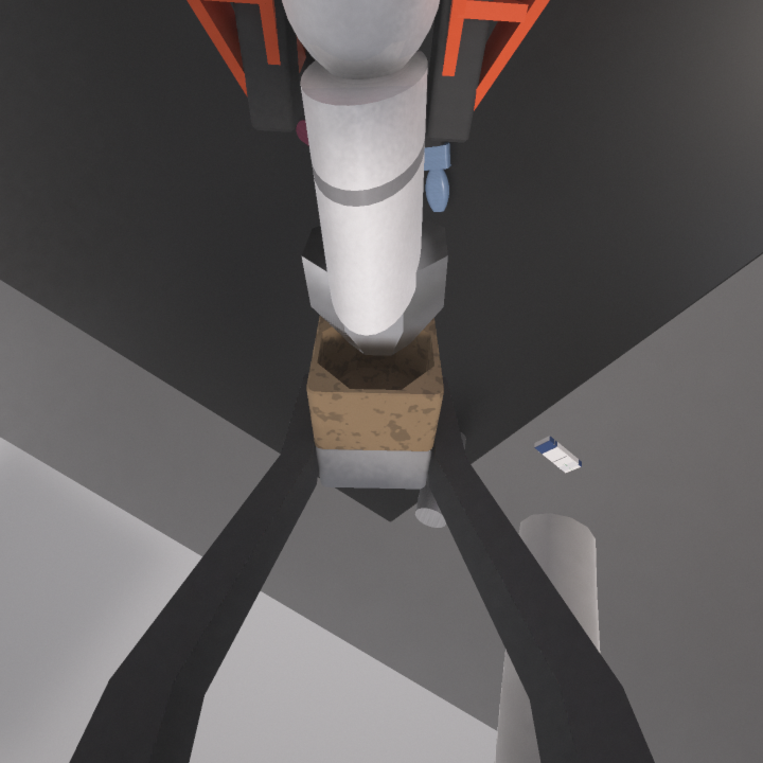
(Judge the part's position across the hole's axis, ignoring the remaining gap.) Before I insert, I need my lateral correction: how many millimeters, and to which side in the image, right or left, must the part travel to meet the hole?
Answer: 0.8 mm, left
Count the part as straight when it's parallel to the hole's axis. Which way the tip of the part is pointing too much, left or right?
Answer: It points too much to the right.
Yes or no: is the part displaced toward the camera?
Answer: Yes
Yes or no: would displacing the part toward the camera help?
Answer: No
